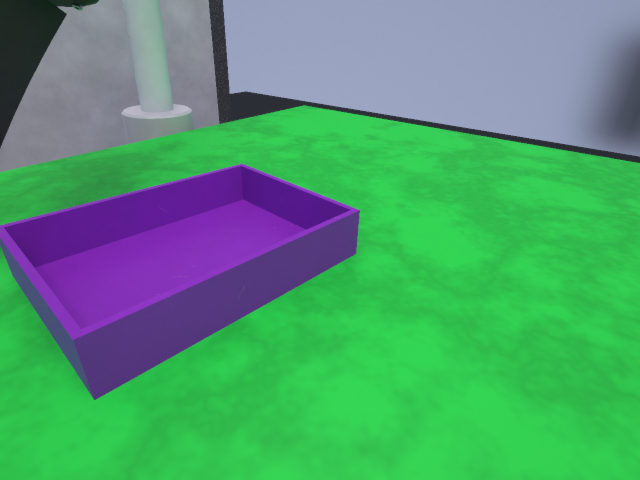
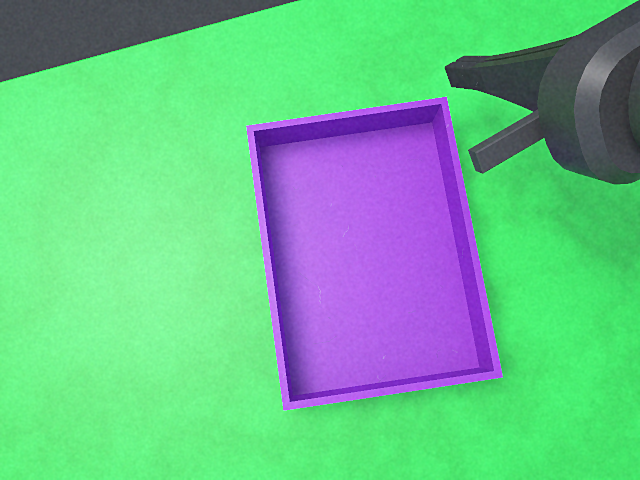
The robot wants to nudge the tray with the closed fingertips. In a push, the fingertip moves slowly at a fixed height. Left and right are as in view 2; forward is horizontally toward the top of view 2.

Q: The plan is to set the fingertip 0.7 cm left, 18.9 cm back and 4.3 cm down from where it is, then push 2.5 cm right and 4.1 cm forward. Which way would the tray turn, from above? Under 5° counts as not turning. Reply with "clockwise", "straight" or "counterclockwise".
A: counterclockwise
